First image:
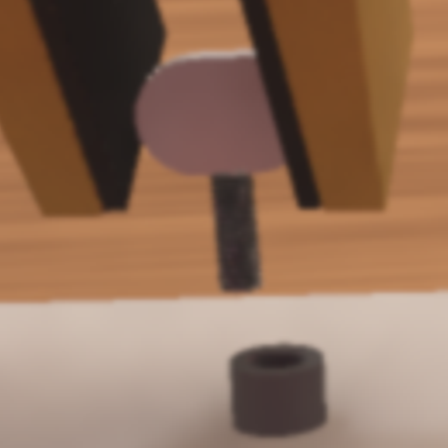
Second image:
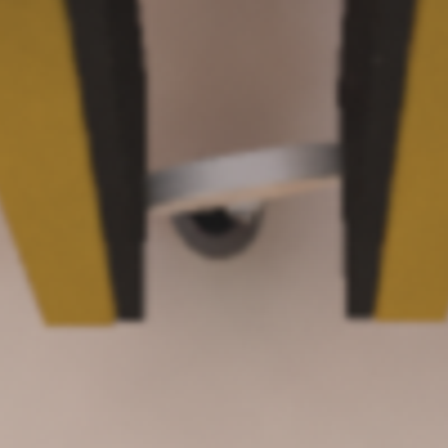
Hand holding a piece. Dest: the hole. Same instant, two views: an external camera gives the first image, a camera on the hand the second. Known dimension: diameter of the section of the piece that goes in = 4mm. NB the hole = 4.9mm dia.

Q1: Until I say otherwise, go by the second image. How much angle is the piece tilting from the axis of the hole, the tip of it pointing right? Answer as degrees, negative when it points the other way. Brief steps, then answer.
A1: Tip at (244, 197)
20 mm back along its center line: (243, 173)
If it were straight, that would be at (233, 167)
The difference has a component of 10.1 px right
At about 13.85 px/mm, that's 10.1 / 13.85 = 0.7 mm
Its rear end leans asin(0.7 / 20) = 2° that way, so its tip points left
Answer: -2
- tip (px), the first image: (240, 287)
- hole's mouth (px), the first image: (276, 358)
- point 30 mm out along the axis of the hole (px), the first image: (261, 33)
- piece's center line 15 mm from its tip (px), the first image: (227, 124)
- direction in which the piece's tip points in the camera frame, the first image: [0.02, 0.97, 0.26]
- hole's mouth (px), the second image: (215, 206)
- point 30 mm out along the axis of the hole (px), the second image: (190, 163)
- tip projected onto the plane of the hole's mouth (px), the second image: (246, 205)
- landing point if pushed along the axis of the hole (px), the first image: (244, 358)
